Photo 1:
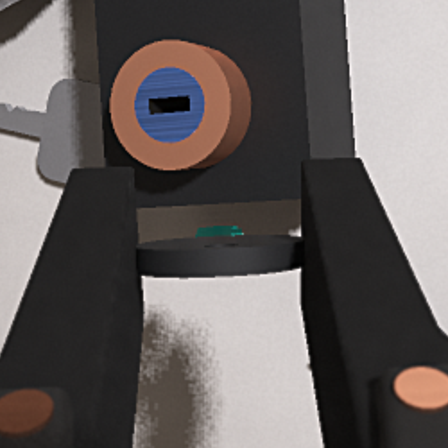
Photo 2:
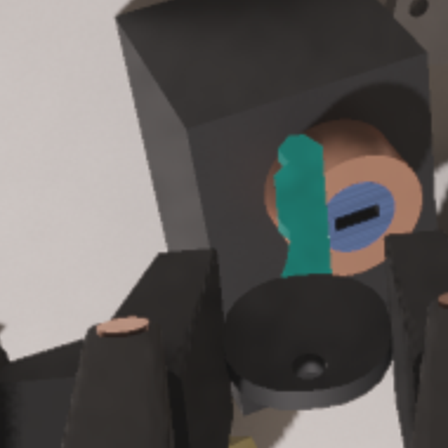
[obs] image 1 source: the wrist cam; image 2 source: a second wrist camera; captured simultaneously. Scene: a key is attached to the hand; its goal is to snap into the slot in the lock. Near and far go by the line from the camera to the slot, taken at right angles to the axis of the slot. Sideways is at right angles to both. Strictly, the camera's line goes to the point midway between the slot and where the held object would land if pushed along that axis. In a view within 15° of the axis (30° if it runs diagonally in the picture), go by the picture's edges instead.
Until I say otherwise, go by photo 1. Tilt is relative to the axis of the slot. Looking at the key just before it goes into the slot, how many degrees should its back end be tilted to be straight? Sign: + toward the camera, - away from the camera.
-21°

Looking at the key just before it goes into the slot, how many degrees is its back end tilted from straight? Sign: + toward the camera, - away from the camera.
+21°

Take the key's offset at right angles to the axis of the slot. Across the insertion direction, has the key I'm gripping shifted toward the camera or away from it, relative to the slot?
It has shifted toward the camera.

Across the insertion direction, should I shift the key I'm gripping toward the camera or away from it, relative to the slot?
I should shift it away from the camera.

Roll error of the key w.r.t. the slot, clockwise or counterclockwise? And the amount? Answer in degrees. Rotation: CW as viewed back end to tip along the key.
Clockwise, 2 degrees
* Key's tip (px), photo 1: x=220, y=232
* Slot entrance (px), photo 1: x=169, y=105
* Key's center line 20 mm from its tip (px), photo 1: x=220, y=241
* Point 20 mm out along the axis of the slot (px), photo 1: x=116, y=100
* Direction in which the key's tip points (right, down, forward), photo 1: [-0.07, 0.05, 1.00]
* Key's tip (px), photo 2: x=297, y=141
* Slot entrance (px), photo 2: x=357, y=217
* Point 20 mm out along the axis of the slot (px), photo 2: x=413, y=293
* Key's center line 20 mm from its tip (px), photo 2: x=302, y=232
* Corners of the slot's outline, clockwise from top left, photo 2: x=333, y=218, x=378, y=202, x=379, y=216, x=335, y=231
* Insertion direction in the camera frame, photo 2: [-0.40, -0.59, 0.70]
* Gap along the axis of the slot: 6 mm
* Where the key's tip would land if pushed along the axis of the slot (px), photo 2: x=282, y=121
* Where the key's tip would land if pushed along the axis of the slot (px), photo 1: x=231, y=229

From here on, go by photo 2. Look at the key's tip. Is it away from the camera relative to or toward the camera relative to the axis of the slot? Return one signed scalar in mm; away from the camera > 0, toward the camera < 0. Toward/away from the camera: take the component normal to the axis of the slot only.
-24

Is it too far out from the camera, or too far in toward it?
Too far in toward the camera, 24 mm.
